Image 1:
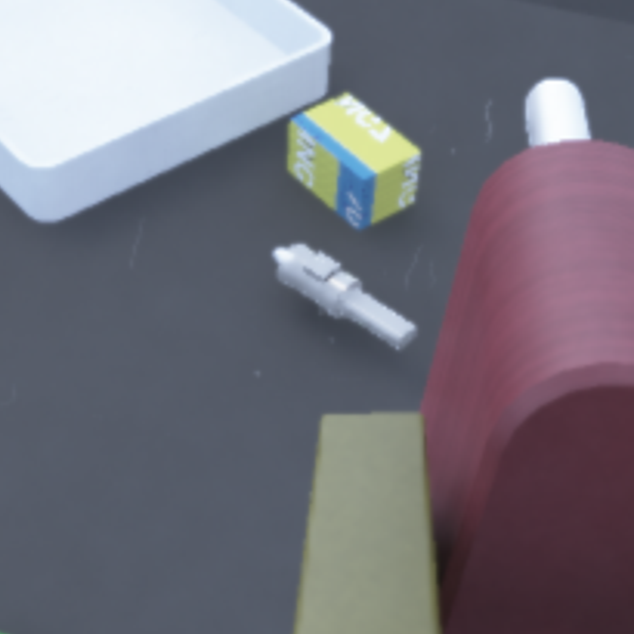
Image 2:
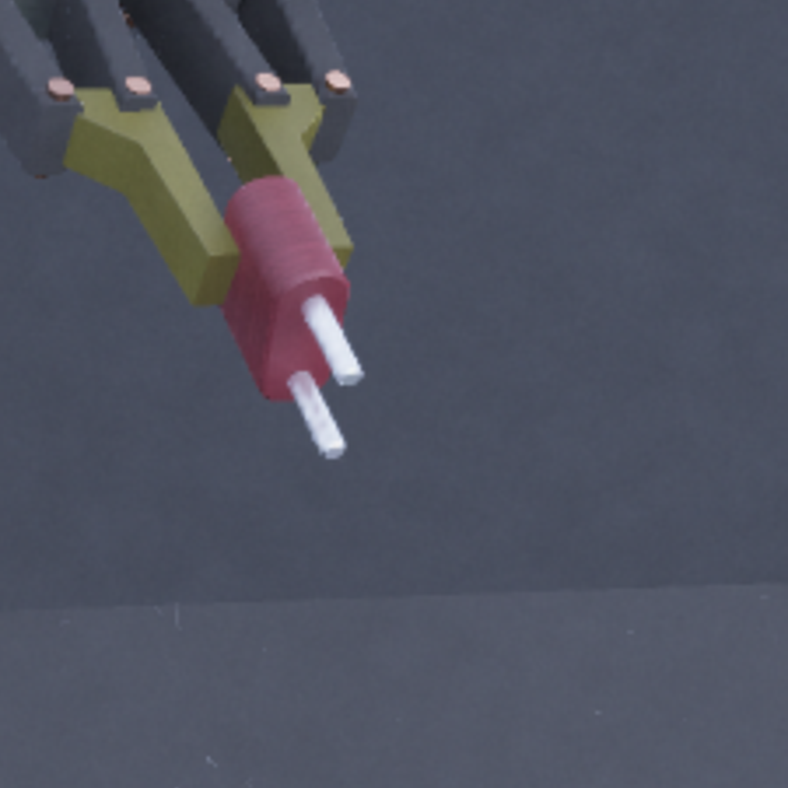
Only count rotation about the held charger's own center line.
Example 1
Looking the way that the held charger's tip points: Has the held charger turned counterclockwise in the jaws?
no
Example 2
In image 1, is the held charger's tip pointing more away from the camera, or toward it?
away
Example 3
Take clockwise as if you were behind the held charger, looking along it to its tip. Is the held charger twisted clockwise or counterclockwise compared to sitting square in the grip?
clockwise
